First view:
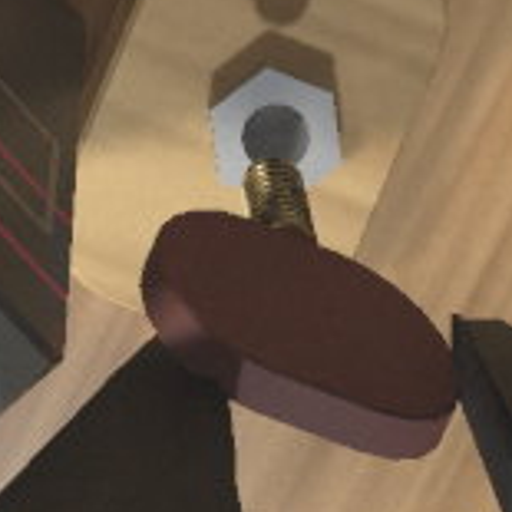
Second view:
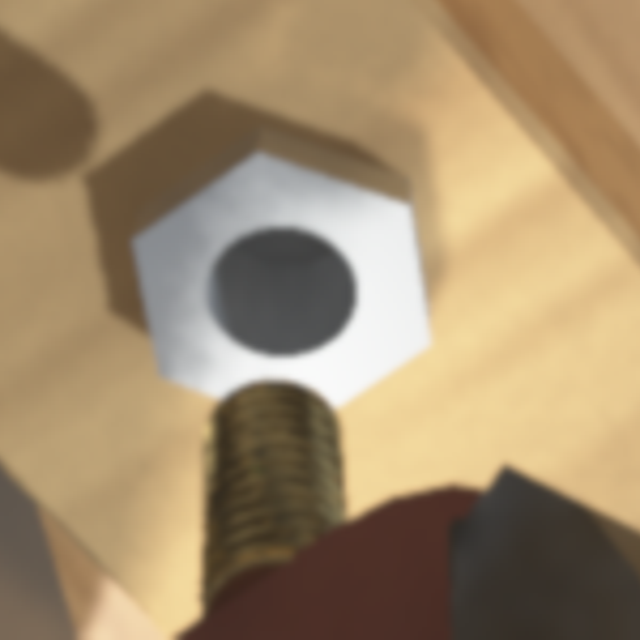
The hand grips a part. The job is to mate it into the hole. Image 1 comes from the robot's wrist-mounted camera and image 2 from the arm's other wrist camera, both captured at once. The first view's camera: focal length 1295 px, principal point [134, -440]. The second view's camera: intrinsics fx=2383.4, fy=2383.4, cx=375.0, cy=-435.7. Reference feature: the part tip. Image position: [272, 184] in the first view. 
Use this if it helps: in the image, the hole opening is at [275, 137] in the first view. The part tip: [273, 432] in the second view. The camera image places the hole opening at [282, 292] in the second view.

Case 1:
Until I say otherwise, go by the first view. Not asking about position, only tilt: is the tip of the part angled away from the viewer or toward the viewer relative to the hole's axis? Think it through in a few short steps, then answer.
Tip at [272, 184]
20 mm back along its center line: [301, 331]
If it were straight, that would be at [302, 315]
The difference has a component of 15.6 px away from the viewer
At about 12.41 px/mm, that's 15.6 / 12.41 = 1.3 mm
Its back end leans asin(1.3 / 20) = 4° that way, so its tip points toward the viewer
Answer: toward
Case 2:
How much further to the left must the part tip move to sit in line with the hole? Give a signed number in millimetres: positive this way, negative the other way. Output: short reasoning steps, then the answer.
Tip at [272, 184], hole at [275, 137]
Gap along the axis ≈ 7.9 mm
Pushed straight in, it lands at [262, 143]
Its miss has a component of 14.1 px to the left
Scale that way ≈ 9.98 px/mm
Offset = 14.1 / 9.98 = 1.4 mm
Answer: -1.4
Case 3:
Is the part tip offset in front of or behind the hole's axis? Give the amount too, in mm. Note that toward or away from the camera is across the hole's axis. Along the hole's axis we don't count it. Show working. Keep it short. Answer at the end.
The first view: tip at [272, 184], hole at [275, 137]
The second view: tip at [273, 432], hole at [282, 292]
Let g be the gap along the axis, d the offset away from the first view's camera, and s the offset to the right in the first view
s ≈ -1.4 mm
In the first view it looks 3.8 mm out along the axis: 0.45 g + 0.89 d + 0.01 s = 3.8
In the second view it looks 0.0 mm across the axis (right is positive): 0.98 d + 0.21 s = 0.0
Solving: g = 7.9 mm, d = 0.3 mm
Answer: 0.3 mm behind
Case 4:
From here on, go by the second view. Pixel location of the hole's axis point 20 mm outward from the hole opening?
[262, 608]
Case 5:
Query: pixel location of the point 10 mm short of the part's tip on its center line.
[277, 607]
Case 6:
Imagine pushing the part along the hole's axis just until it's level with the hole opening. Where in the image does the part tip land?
[280, 320]
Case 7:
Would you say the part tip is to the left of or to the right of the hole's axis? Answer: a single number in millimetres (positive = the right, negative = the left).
0.0
